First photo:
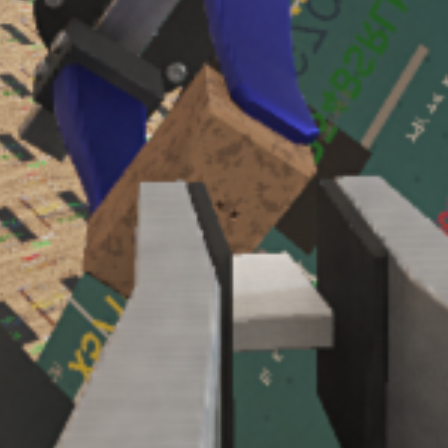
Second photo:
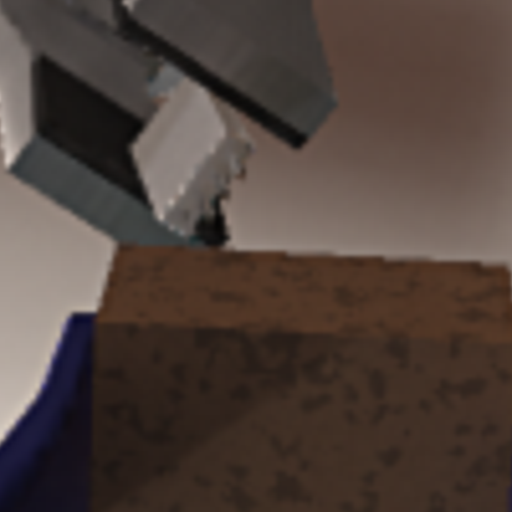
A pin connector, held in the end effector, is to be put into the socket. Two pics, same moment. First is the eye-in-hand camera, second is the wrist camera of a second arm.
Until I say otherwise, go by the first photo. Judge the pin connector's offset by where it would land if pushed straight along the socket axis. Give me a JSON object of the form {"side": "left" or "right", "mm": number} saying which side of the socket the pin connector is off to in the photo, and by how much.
{"side": "right", "mm": 1.5}
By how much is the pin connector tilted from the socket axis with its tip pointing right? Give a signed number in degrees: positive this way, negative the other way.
-9
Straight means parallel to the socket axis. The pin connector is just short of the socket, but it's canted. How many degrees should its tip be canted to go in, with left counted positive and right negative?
-9°
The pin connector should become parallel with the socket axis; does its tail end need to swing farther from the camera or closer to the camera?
farther
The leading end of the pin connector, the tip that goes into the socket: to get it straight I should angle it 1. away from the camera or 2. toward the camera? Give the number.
2
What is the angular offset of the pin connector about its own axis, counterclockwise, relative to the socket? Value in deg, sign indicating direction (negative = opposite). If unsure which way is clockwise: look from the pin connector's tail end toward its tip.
35
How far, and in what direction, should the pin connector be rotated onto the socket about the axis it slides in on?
35 degrees clockwise
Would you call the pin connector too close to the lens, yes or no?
Yes
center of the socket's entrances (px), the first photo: (212, 201)
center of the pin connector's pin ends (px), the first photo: (229, 253)
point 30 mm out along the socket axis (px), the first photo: (223, 320)
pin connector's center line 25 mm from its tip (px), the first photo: (276, 332)
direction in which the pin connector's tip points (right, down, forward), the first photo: [-0.06, -0.06, 1.00]
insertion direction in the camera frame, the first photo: [0.06, -0.26, 0.96]
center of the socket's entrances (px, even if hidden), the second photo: (257, 344)
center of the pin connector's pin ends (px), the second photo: (217, 207)
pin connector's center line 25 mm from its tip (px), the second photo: (175, 115)
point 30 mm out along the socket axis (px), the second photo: (271, 209)
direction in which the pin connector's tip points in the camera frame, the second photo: [0.24, 0.27, -0.93]
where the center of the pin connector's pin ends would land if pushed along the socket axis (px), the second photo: (198, 316)
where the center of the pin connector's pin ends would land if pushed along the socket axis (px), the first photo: (219, 166)
